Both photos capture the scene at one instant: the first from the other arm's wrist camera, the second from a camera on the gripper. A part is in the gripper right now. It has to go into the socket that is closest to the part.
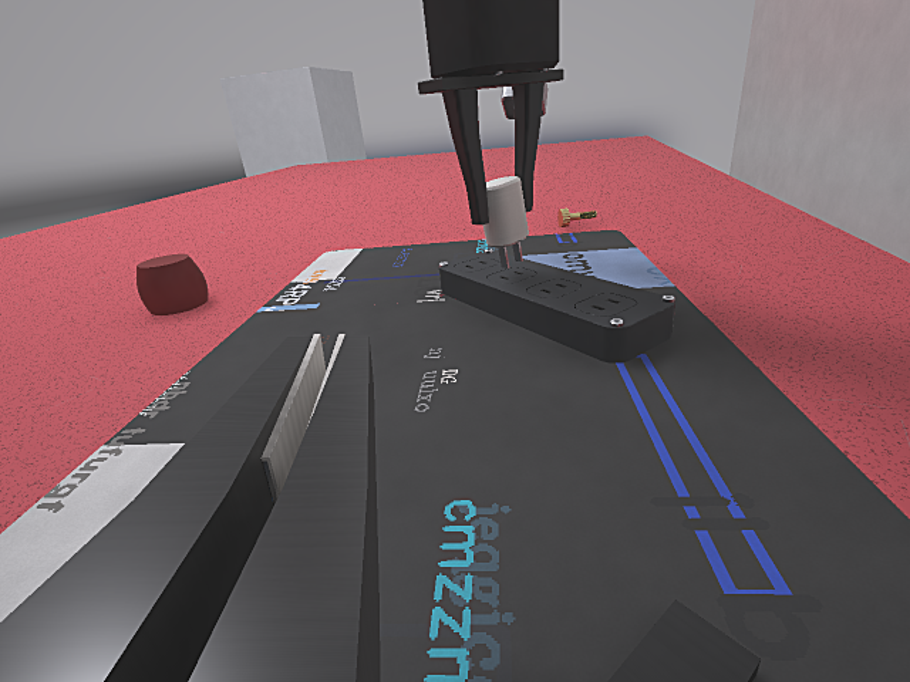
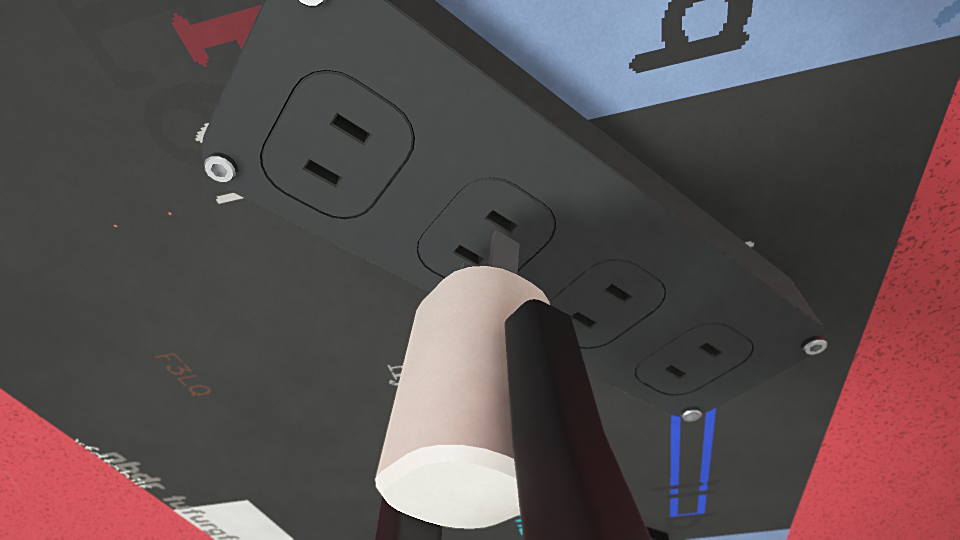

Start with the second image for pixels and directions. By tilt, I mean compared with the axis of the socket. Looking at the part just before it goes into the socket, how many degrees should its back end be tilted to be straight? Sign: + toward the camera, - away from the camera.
+3.0°

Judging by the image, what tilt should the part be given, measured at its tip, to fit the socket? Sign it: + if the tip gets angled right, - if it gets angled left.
-7.0°

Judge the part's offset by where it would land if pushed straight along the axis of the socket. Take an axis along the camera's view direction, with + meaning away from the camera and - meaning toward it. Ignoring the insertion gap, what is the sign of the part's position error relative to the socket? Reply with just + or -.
-

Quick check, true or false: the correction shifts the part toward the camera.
False

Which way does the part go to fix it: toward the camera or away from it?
Away from the camera, 1 mm.

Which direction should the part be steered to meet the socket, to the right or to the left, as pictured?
It should be steered to the left.

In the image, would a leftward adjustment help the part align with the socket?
Yes

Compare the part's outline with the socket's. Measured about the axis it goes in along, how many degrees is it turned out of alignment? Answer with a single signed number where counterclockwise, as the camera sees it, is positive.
+2.8 degrees

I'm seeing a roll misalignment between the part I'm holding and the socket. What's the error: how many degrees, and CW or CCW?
2.8° CCW
